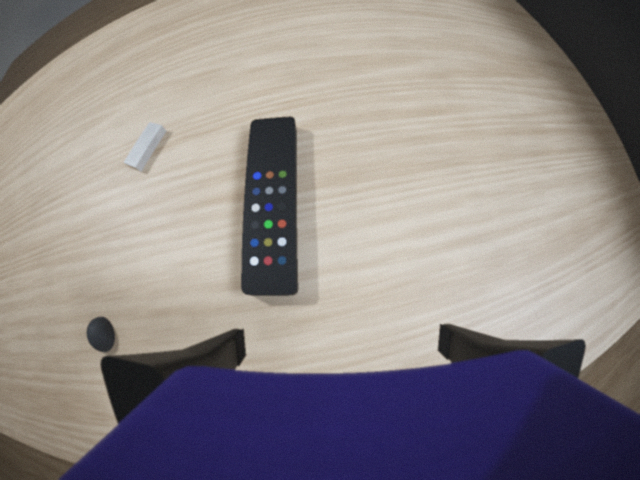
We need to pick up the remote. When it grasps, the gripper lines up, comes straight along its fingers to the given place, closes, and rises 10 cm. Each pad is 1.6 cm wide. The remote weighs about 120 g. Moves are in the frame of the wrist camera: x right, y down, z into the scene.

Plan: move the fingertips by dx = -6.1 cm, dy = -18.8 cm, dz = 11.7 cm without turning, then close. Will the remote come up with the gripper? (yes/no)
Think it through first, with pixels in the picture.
Open fingertips: (222, 111) and (324, 104)
Their height above the table: 3.2 cm
Way in: clear.
Between the pads: nothing. They close 1.1 cm short of it.
Answer: no

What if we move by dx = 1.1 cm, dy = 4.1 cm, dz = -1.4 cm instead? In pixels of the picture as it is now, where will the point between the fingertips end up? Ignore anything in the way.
(364, 419)

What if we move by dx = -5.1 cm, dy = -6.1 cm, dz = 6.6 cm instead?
(268, 230)
